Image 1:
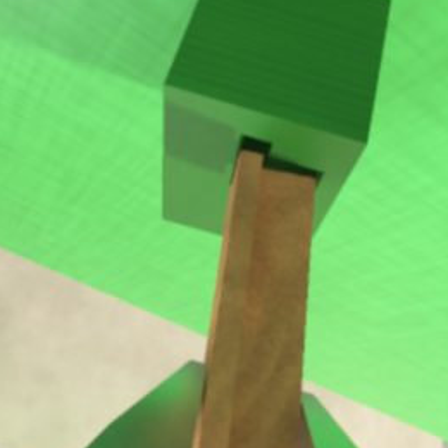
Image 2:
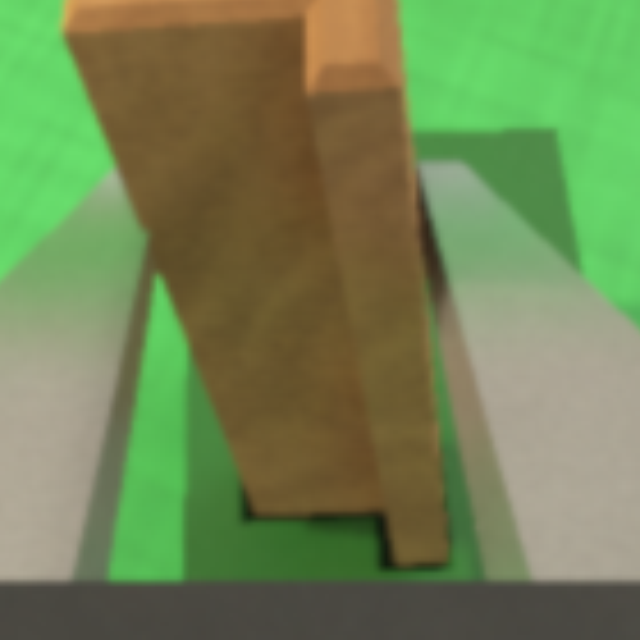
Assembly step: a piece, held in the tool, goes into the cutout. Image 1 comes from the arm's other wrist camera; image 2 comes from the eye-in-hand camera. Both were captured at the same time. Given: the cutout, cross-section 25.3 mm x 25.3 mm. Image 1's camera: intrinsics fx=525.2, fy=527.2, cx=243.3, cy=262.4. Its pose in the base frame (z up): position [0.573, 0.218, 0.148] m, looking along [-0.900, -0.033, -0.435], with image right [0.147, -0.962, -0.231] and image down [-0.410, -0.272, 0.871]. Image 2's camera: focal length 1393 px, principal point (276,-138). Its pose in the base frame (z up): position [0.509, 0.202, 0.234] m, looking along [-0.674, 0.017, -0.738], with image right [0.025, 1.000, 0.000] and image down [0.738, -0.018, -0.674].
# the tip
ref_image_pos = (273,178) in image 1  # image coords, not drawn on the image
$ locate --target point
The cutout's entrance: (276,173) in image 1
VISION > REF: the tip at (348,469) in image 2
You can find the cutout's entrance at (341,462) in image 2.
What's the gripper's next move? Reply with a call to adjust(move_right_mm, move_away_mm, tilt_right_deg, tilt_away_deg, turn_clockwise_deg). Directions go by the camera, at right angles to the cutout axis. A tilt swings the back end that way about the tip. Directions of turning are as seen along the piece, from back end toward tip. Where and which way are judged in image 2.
adjust(-1.0, 2.0, 7, 1, -1)
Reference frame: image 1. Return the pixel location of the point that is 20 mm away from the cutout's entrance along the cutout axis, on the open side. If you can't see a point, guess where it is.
(261,231)
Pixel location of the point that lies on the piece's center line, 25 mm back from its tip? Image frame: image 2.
(329,388)
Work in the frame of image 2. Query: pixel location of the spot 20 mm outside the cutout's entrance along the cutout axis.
(347,399)
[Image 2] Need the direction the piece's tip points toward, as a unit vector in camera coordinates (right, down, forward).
[0.12, 0.67, 0.73]
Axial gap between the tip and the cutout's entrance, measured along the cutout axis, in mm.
3.6 mm
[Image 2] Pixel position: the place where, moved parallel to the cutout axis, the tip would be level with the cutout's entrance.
(347,479)
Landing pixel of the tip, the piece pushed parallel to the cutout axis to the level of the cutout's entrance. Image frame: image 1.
(275,168)
